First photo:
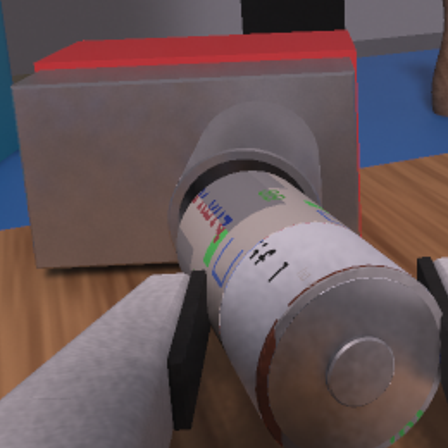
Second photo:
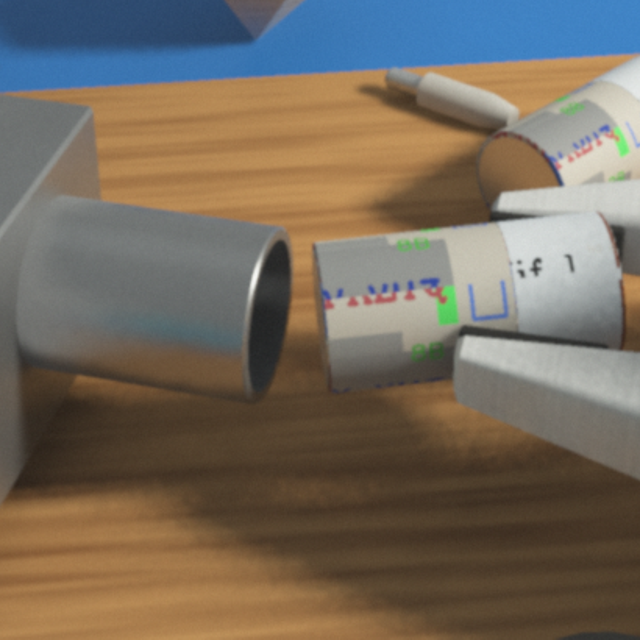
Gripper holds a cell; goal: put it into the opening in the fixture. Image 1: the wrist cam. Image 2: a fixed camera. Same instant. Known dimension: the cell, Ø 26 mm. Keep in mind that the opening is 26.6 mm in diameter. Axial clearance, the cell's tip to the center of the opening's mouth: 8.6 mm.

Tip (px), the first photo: [245, 238]
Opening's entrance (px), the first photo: [245, 223]
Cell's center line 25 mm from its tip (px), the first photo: [290, 290]
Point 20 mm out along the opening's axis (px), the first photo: [236, 268]
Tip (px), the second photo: [319, 317]
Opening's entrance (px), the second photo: [270, 315]
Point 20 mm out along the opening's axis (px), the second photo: [383, 333]
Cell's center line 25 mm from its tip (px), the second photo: [464, 301]
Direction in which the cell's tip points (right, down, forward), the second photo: [-0.99, 0.11, -0.06]
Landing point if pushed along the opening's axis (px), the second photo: [271, 310]
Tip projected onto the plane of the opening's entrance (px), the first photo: [249, 220]
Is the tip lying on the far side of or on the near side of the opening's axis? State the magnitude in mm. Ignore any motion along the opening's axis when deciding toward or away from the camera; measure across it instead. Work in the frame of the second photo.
0 mm
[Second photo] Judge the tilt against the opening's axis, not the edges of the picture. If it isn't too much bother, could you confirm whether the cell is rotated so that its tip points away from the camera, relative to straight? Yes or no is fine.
No
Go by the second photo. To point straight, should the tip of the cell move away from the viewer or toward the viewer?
away
